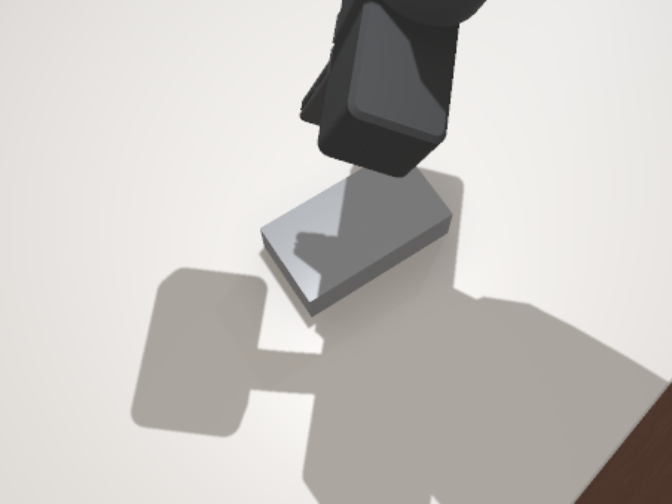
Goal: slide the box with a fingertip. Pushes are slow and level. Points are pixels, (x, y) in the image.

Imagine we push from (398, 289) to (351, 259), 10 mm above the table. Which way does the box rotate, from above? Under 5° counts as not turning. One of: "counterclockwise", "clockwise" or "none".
clockwise
